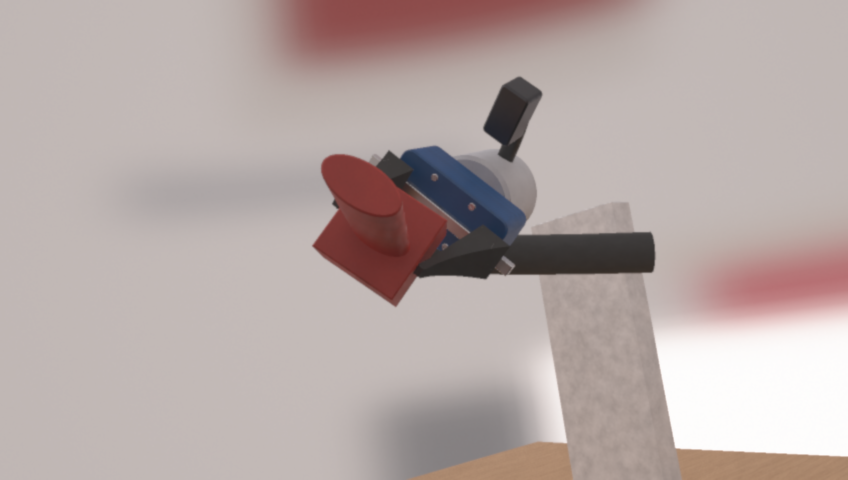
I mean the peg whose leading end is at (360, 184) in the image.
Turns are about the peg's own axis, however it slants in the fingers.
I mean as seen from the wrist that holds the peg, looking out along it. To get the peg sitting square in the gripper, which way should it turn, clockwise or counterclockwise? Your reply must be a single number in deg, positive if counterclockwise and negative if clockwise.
6.7

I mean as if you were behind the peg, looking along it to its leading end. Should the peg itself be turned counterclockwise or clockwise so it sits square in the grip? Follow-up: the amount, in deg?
6.7 deg counterclockwise

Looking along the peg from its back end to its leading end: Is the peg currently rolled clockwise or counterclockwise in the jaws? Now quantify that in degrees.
6.7 deg clockwise
